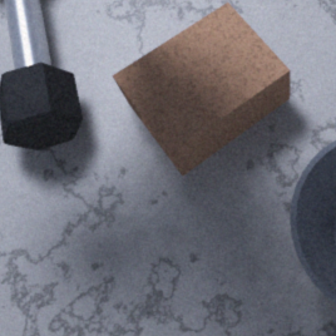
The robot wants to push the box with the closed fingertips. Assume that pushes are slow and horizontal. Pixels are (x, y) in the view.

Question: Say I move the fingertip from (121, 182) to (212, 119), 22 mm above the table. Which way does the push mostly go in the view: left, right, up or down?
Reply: right

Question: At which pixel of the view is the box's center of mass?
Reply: (205, 87)

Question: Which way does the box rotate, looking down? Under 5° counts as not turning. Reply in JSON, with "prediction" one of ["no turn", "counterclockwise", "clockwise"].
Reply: {"prediction": "counterclockwise"}
